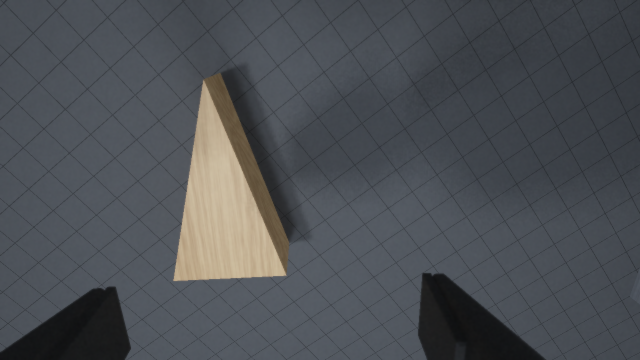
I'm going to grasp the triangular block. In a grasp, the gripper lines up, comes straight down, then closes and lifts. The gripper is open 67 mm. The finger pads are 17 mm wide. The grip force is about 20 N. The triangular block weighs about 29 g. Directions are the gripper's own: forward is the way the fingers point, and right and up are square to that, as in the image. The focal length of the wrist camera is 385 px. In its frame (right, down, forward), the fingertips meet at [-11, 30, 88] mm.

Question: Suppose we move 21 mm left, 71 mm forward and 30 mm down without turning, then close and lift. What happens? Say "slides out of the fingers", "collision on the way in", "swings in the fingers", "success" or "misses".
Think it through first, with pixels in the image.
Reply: Open fingertips: [162, 262] and [319, 255]
Their height above the table: 17 mm
Way in: clear.
The fingers overlap it by 9 mm from their tips.
Width at the pads: 45 mm
Once gripped, the pads press on it head-on.
Weight: about 29 g
Center of mass: [228, 205], 23 mm horizontally from the middle of where it's gripped
The pads can hold that.
Answer: success

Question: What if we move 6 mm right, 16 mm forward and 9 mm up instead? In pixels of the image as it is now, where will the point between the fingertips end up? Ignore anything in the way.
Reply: [297, 241]
